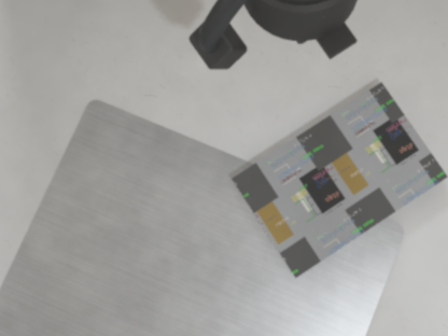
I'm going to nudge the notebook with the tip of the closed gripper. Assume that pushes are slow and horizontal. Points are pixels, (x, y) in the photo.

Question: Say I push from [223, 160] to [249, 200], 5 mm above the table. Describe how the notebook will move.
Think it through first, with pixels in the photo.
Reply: In the photo, it goes mostly down.
The center of mass is at [339, 178].
The push's line passes left of the center of mass.
Pushing down, left of the center of mass, turns it counterclockwise.
Answer: It slides, and turns counterclockwise by about 15° (seen from above).
